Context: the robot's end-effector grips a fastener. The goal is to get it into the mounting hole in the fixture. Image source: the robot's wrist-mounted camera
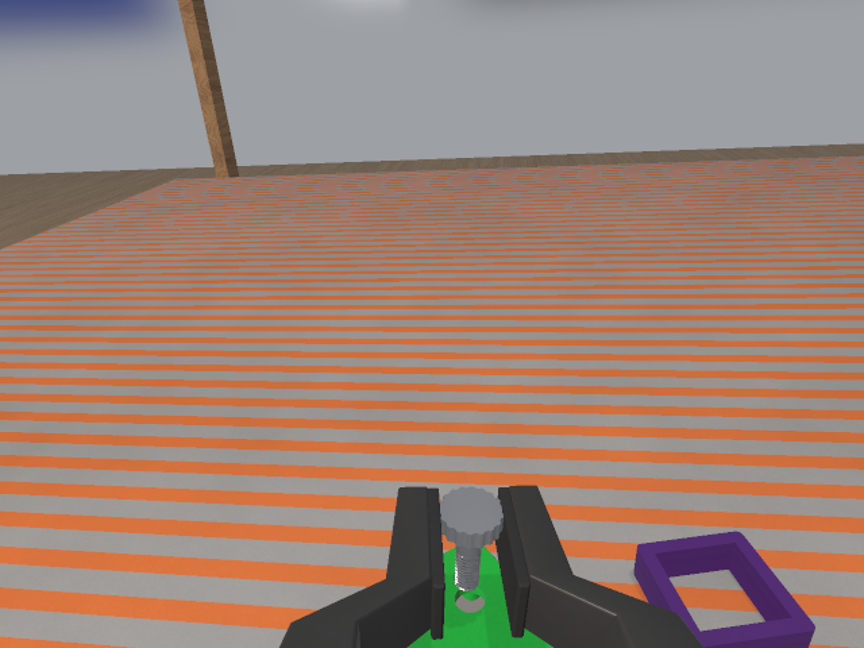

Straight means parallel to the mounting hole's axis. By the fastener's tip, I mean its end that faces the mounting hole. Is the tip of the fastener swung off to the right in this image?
No.

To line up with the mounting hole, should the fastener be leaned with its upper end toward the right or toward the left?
Its upper end should be leaned toward the left.

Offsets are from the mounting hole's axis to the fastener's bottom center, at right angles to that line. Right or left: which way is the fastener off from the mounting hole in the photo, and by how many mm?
Left, 1 mm

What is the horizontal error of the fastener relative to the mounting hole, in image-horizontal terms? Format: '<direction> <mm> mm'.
left 1 mm

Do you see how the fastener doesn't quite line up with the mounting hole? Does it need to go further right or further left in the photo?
It needs to go further right.
